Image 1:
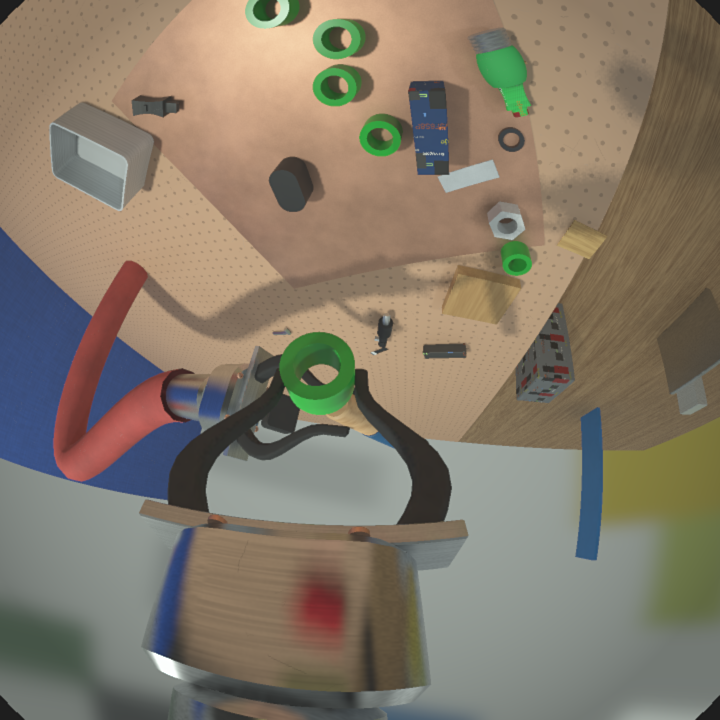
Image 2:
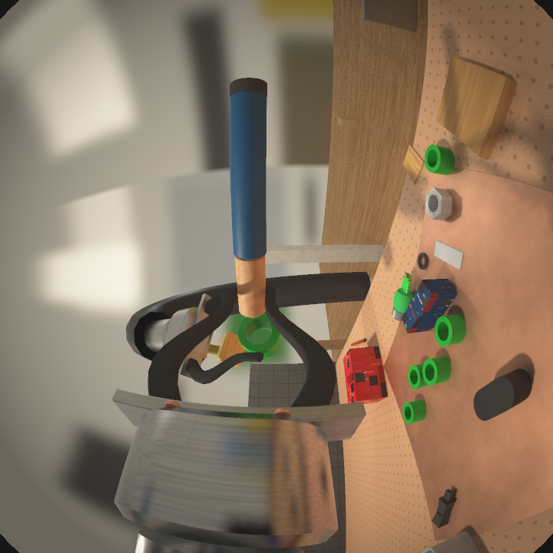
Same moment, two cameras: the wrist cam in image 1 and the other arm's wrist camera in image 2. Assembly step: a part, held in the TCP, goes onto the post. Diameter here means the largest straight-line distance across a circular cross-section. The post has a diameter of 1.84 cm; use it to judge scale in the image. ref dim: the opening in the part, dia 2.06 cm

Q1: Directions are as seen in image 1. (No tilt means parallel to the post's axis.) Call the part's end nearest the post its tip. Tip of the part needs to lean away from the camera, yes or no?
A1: No
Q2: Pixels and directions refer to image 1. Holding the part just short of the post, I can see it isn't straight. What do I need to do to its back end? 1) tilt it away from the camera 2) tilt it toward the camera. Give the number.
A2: 1
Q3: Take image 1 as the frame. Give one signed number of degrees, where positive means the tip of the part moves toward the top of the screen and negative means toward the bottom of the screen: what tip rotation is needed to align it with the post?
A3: 16
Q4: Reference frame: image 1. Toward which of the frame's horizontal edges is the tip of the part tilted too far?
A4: Toward the bottom edge
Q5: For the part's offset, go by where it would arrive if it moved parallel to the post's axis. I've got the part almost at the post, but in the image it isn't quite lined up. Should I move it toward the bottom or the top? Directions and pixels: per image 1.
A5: bottom
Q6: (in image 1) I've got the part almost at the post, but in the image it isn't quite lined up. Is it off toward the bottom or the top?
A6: top
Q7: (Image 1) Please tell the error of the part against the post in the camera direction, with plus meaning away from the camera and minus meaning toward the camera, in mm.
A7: -4.2 mm
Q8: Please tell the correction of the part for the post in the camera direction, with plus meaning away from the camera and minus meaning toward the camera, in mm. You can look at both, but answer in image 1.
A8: +4.2 mm
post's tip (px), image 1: (336, 403)
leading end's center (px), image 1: (321, 383)
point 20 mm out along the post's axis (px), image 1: (314, 390)
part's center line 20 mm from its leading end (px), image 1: (317, 364)
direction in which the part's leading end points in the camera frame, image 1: [-0.03, 0.46, 0.89]
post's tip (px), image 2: (252, 310)
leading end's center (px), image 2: (258, 331)
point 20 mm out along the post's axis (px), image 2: (253, 333)
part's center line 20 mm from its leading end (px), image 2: (261, 339)
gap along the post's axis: 22.9 mm
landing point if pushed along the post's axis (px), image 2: (257, 306)
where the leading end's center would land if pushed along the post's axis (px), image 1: (345, 398)
